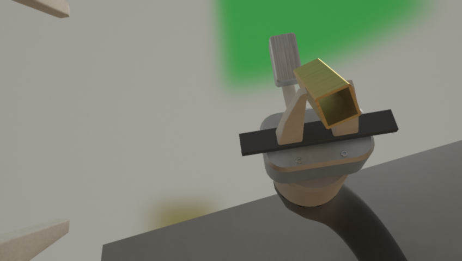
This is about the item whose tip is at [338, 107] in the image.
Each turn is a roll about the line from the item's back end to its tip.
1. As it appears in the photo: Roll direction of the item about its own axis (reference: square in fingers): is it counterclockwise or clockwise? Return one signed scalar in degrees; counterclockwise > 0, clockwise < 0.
16

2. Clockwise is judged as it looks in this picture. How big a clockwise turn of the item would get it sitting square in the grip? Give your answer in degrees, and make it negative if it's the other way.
16

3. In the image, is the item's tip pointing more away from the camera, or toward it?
toward
